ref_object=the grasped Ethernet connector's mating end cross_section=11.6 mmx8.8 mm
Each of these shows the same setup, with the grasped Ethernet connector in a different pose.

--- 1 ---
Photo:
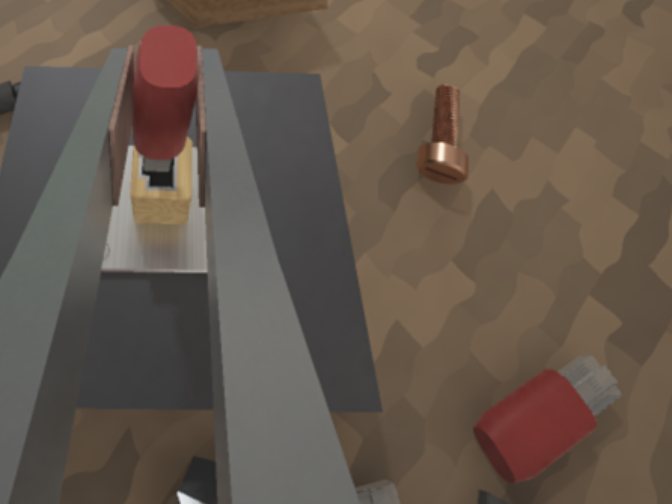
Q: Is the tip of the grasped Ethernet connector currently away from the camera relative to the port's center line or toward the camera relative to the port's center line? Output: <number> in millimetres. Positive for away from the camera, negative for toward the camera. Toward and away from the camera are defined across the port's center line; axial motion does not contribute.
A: -0.7
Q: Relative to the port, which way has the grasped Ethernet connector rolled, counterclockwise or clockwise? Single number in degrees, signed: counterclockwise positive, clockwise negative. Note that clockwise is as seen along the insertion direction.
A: 0
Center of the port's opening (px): [161, 166]
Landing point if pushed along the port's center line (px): [157, 168]

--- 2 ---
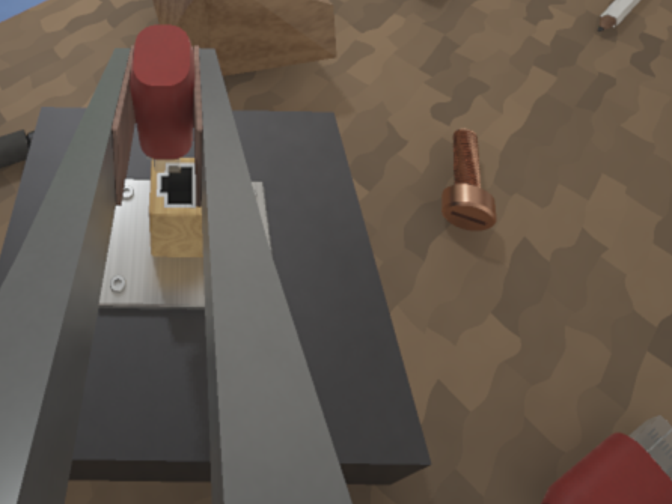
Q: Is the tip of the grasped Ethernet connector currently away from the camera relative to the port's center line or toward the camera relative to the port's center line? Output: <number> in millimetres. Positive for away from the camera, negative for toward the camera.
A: +0.3
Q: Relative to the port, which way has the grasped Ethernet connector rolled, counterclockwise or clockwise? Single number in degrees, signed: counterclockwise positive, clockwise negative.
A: 0
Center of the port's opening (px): [180, 184]
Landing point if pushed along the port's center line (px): [167, 183]

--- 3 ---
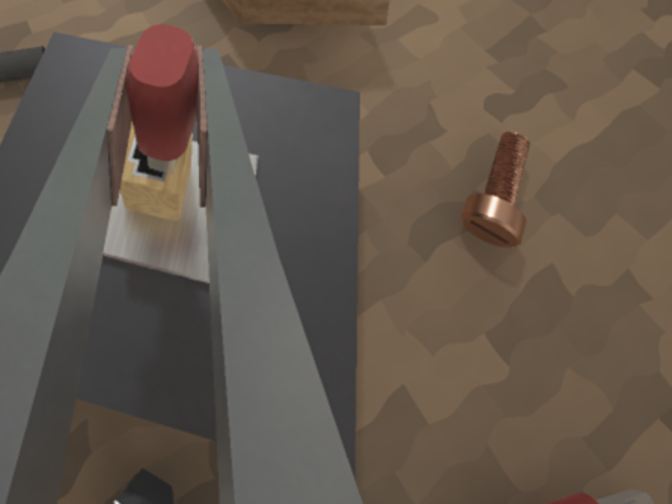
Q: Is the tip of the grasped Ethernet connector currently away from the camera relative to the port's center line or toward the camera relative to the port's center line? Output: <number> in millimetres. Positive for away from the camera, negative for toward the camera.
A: -0.8
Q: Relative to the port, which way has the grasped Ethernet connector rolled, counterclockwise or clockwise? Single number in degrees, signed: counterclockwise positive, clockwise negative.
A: -5
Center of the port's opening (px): [154, 153]
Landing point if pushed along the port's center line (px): [168, 154]

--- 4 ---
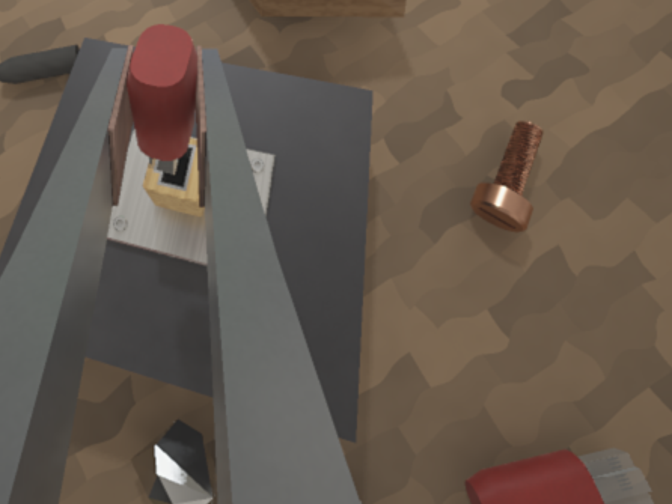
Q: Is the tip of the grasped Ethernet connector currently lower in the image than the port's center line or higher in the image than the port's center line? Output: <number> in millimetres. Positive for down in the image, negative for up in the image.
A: +1.7
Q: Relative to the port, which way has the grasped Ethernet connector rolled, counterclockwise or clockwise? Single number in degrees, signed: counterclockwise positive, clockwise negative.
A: 0
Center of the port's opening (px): [177, 164]
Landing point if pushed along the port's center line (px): [175, 170]

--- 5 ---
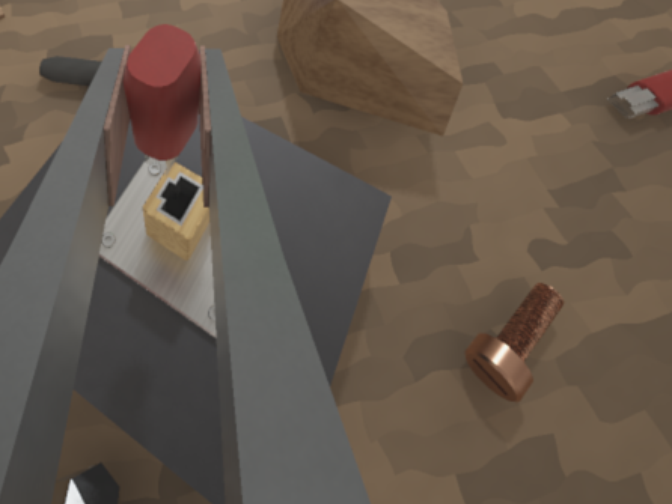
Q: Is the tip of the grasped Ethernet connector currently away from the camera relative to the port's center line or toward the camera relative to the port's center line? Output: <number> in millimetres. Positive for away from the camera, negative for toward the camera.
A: +2.5
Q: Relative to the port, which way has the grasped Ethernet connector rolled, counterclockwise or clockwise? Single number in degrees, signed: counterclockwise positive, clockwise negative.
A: 0
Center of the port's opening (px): [180, 198]
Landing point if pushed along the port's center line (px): [168, 189]

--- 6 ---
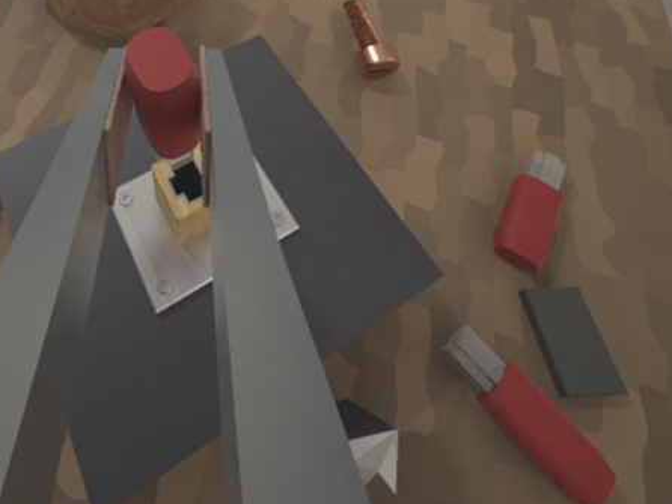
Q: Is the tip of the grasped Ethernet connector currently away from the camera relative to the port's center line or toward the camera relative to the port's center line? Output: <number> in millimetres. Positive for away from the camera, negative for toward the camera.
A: +2.0
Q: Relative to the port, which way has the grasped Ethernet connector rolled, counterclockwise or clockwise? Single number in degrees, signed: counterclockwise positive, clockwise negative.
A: +1
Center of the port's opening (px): [190, 178]
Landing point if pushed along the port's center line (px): [173, 171]
